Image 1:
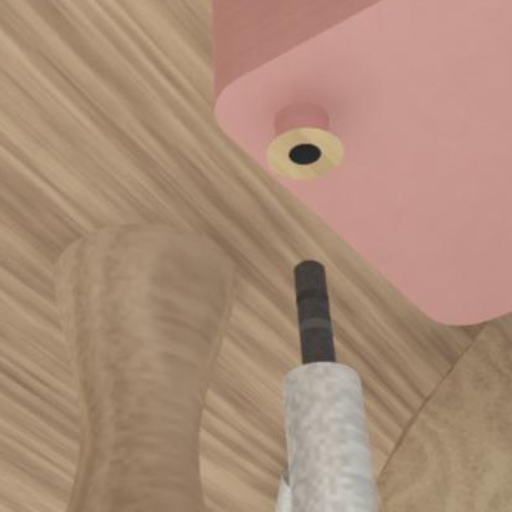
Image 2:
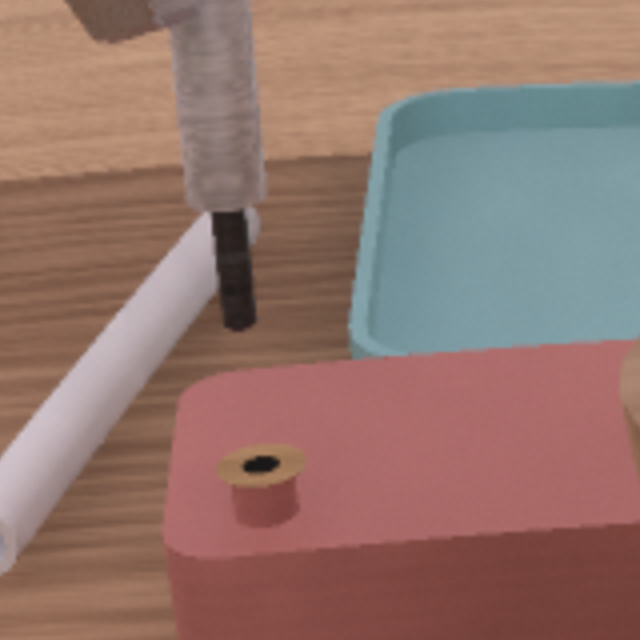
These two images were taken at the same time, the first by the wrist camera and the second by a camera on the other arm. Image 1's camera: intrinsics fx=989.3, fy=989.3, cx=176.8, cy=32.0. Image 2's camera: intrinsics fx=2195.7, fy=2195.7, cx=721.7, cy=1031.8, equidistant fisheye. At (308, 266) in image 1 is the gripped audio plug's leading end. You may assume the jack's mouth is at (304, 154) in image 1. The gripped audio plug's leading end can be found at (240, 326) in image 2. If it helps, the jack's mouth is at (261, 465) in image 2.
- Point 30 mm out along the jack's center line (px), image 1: (330, 378)
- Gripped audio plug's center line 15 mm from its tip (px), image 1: (322, 391)
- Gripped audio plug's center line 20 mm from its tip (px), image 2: (221, 141)
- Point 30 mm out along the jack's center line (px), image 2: (232, 198)
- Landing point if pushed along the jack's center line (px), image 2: (256, 469)

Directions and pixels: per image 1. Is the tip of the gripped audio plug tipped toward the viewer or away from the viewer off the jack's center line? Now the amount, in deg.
0°
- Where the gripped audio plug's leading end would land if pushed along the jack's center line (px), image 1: (296, 155)
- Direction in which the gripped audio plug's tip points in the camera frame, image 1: [0.01, -0.66, 0.75]
